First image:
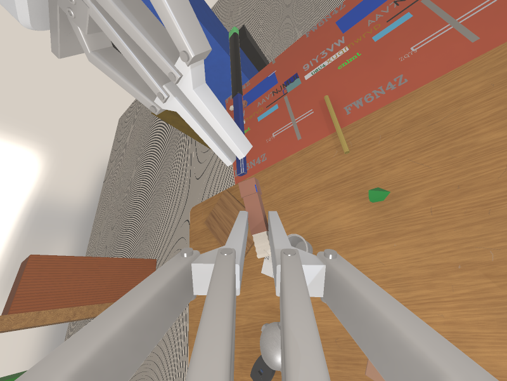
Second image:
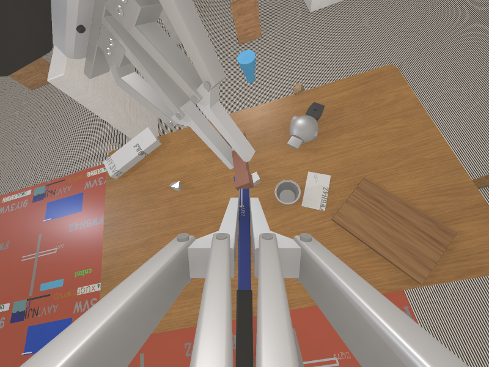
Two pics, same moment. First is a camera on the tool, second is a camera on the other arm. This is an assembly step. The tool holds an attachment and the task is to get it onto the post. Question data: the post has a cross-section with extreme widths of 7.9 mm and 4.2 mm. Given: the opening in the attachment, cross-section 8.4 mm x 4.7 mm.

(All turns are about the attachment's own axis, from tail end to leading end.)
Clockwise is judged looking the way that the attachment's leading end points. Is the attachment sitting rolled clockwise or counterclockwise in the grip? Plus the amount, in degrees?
21° counterclockwise
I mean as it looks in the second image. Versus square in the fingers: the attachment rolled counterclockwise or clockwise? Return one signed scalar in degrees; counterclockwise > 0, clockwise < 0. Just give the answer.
-21
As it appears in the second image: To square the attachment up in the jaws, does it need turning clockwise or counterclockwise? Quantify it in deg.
21° counterclockwise
